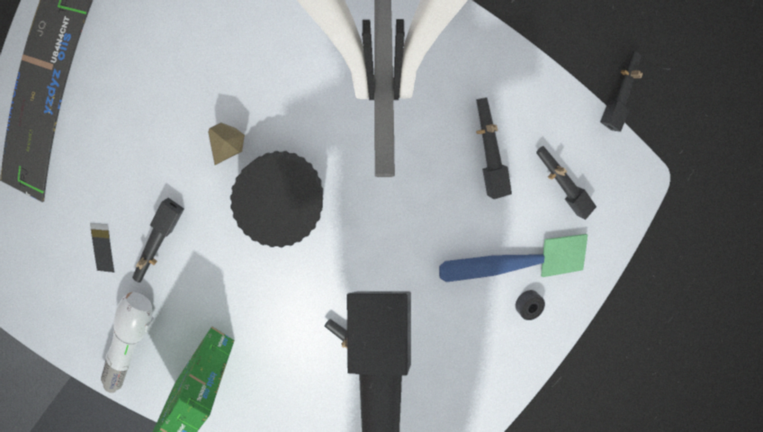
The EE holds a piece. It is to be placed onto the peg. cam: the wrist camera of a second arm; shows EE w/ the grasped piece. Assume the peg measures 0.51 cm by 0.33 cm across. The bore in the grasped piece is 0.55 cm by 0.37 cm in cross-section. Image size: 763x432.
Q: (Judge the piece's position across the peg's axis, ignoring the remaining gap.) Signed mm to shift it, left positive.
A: -1.2 mm
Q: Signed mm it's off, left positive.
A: 1.2 mm
